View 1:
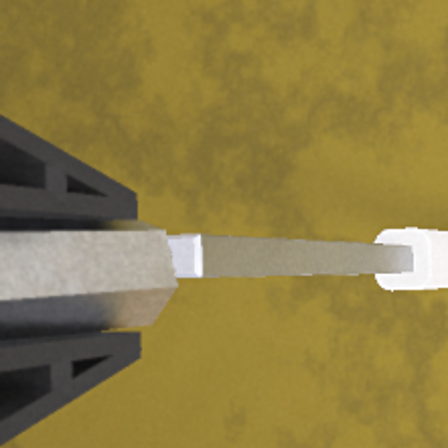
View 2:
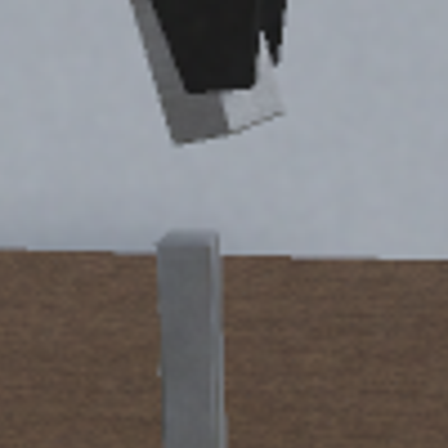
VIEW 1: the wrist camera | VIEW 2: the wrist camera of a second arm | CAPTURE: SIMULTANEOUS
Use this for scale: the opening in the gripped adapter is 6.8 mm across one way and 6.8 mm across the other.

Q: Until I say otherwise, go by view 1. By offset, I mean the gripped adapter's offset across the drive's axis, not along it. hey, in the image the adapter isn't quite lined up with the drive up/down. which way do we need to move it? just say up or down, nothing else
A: up
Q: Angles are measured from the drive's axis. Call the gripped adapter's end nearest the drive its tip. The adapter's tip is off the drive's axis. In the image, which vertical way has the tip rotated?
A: Up
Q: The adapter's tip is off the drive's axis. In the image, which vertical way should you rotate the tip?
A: Down
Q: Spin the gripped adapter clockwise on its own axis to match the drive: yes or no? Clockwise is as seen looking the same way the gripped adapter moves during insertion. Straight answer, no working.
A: No
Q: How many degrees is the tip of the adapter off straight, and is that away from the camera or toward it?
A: 14°, toward the camera
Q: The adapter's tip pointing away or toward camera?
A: toward
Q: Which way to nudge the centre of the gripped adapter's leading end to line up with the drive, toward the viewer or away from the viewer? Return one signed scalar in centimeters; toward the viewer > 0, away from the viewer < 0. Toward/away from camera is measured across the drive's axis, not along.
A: -0.52
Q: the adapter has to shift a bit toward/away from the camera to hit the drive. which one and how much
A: away, 5.2 mm
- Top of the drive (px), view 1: (179, 256)
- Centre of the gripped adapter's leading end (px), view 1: (142, 269)
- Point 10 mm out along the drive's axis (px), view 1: (123, 255)
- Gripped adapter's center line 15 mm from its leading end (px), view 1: (12, 277)
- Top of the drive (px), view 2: (187, 234)
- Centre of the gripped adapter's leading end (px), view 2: (227, 125)
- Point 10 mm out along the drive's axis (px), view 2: (185, 146)
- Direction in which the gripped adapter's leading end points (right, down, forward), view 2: [0.29, 0.94, 0.20]
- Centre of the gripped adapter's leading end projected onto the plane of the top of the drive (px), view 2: (230, 238)
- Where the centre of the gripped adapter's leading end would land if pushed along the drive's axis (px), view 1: (210, 269)
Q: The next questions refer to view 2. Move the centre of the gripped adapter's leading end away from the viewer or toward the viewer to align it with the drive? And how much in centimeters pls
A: Away, 0.29 cm
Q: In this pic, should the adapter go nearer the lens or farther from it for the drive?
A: Farther
